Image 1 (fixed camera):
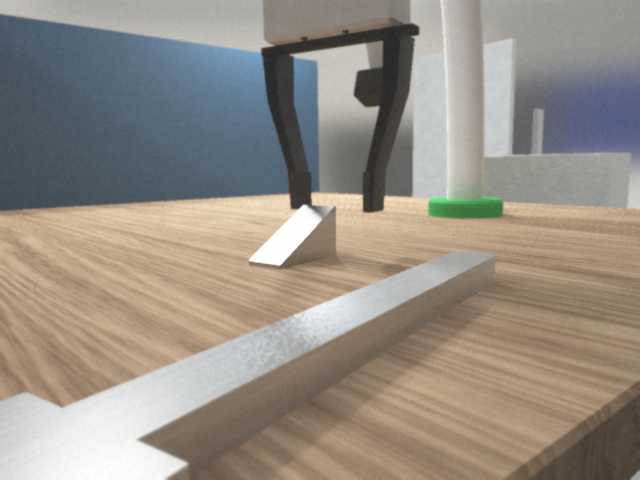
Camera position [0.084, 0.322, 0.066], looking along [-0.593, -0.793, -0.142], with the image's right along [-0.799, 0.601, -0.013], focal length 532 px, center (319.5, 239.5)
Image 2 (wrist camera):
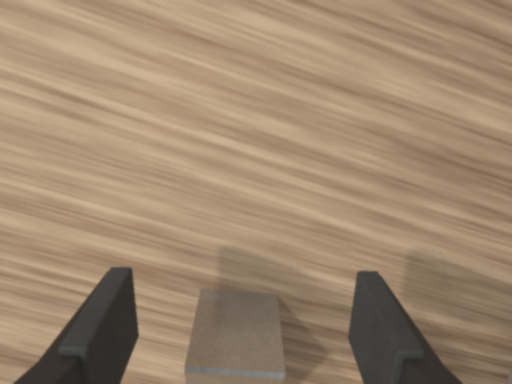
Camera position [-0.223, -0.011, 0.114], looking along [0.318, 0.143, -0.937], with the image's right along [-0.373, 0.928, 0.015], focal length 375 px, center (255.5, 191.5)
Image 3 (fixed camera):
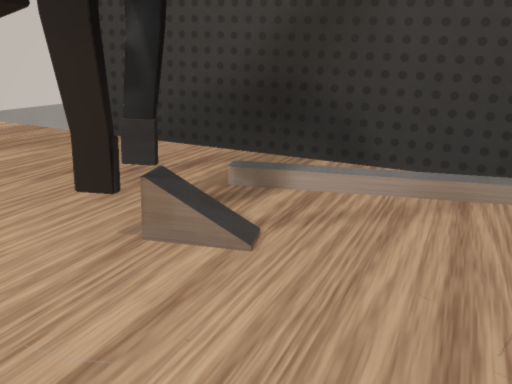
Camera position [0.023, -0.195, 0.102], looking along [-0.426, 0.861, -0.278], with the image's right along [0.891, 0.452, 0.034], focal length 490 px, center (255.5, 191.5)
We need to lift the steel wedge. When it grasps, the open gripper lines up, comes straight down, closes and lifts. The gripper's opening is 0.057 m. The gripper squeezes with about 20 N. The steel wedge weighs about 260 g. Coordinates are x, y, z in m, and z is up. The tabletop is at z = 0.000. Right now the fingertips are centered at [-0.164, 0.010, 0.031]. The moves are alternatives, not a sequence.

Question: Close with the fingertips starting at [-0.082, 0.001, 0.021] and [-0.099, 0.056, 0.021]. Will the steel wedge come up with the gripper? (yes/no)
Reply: no

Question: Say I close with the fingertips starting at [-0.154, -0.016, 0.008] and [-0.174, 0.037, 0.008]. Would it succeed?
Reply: No

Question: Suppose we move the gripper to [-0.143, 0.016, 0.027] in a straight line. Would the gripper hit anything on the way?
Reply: No.
